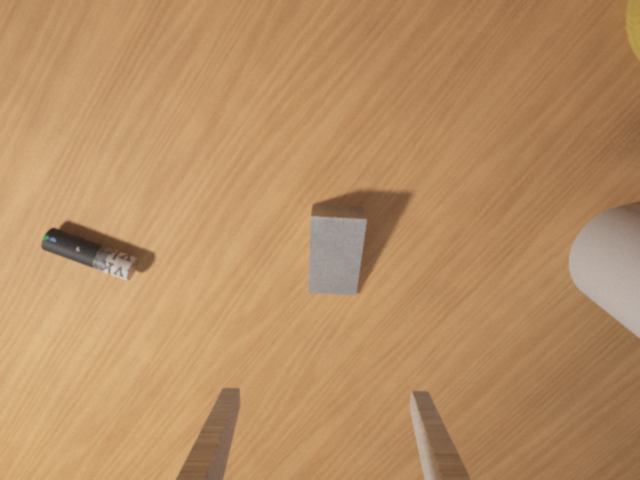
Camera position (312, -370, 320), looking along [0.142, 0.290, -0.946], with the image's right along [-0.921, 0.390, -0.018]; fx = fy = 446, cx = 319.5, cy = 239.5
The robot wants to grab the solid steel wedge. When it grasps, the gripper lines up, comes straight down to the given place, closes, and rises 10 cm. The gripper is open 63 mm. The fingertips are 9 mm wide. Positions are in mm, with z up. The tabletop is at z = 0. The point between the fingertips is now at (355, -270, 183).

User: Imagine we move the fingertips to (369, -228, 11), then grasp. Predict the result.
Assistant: The fingers miss it, and close on air.

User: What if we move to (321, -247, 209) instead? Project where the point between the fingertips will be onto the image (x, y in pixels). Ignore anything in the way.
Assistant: (450, 473)

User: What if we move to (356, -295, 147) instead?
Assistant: (300, 299)

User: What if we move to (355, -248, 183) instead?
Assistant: (347, 443)

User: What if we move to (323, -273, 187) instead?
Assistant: (404, 370)
